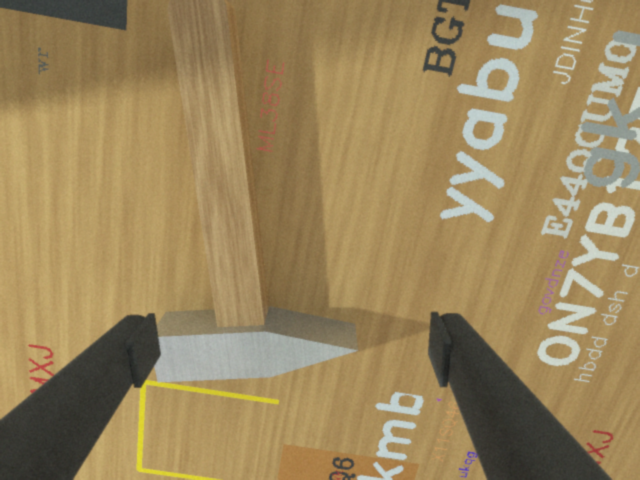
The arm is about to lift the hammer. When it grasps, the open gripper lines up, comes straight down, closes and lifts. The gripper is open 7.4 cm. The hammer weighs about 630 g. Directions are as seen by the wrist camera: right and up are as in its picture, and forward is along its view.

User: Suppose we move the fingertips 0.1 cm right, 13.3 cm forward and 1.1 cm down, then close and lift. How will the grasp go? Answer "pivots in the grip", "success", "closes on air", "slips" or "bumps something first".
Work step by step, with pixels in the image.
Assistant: Open fingertips: (242, 305) and (374, 304)
Their height above the table: 1.2 cm
Way in: a finger hits the hammer at (237, 323).
Answer: bumps something first

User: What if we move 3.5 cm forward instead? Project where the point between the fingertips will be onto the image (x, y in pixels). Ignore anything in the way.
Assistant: (298, 313)

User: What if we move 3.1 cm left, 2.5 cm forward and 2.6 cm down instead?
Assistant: (203, 397)

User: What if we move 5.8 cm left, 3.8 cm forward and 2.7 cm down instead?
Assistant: (135, 386)

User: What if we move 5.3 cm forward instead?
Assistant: (300, 305)

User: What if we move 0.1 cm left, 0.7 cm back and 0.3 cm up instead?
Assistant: (288, 326)

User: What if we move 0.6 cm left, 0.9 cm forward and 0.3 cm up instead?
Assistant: (274, 315)

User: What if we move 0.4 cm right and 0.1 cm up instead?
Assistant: (307, 327)

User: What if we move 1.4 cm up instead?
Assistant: (293, 283)
